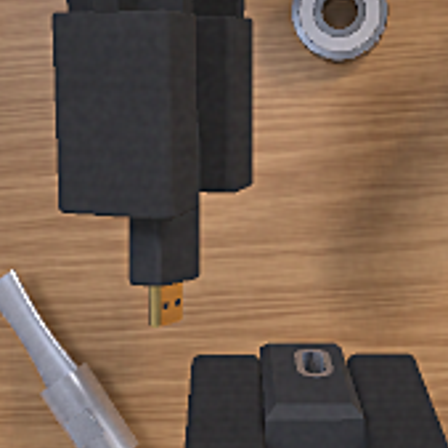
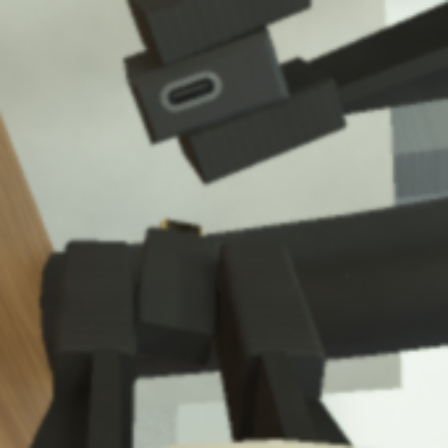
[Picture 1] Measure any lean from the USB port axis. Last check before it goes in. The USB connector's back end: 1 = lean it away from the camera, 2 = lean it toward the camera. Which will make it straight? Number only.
2
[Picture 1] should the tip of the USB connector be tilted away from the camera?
yes
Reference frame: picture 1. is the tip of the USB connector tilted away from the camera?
no
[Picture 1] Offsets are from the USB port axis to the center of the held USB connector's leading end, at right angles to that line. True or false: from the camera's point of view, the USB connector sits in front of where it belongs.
False
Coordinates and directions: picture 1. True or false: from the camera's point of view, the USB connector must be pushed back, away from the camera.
False
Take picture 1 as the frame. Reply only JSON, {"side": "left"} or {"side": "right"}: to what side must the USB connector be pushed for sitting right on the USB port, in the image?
{"side": "right"}
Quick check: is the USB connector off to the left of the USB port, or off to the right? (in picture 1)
It's off to the left.
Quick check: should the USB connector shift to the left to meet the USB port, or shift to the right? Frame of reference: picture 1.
It should shift to the right.
